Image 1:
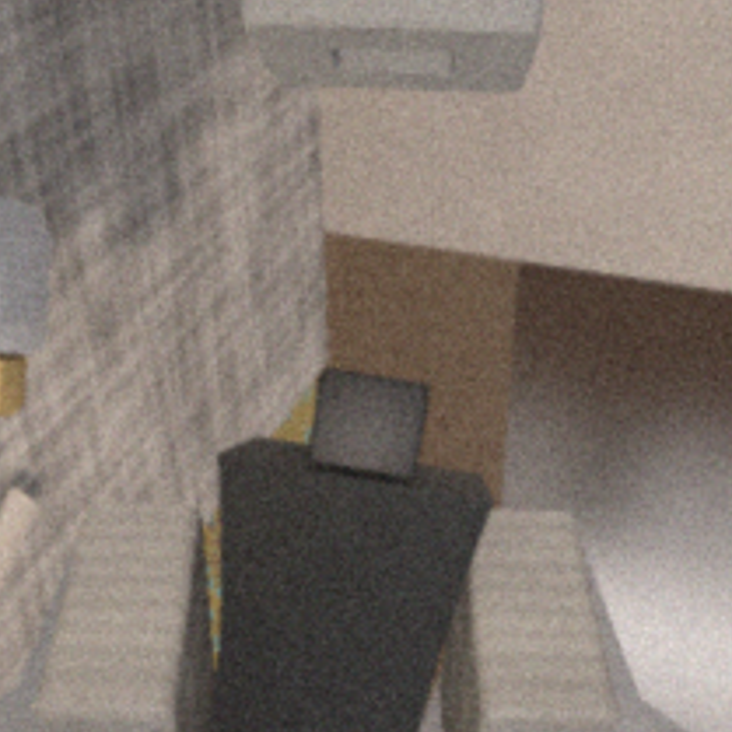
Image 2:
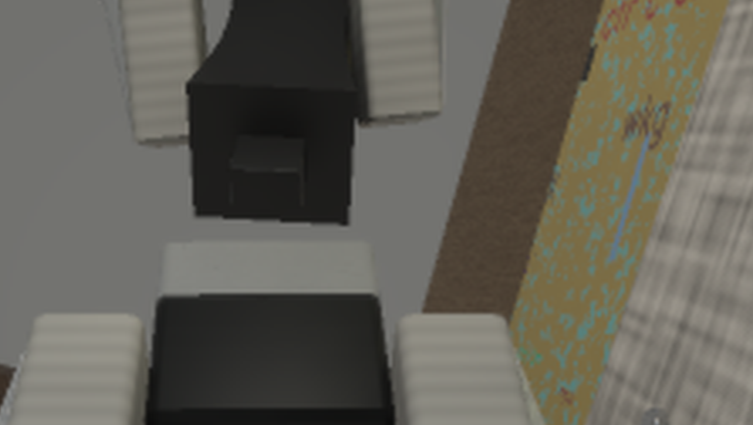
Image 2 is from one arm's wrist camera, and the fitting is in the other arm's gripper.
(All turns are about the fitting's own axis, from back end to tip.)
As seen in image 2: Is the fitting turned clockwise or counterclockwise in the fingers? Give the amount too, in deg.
Clockwise, 5 degrees
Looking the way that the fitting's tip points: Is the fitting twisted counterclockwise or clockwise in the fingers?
Counterclockwise
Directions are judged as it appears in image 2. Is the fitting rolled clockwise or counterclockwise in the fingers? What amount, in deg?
Clockwise, 5 degrees
